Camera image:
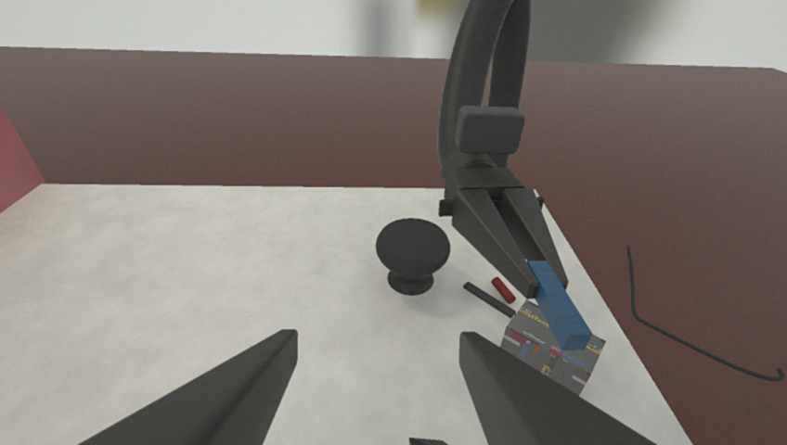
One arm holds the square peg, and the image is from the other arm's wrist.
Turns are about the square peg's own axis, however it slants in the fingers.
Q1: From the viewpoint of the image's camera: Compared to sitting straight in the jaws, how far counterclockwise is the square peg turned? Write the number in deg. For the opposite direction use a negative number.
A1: -2
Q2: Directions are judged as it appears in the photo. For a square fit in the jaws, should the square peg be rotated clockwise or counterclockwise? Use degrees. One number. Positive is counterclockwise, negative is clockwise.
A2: 2
